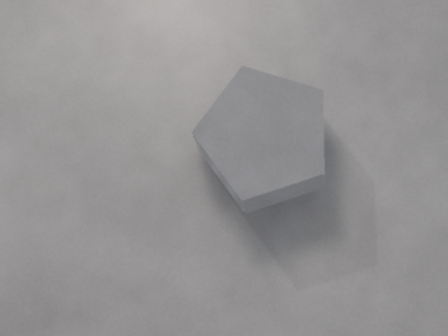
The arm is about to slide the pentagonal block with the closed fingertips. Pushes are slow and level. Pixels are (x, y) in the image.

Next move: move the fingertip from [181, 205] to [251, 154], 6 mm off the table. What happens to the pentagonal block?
It slides along with almost no turn.
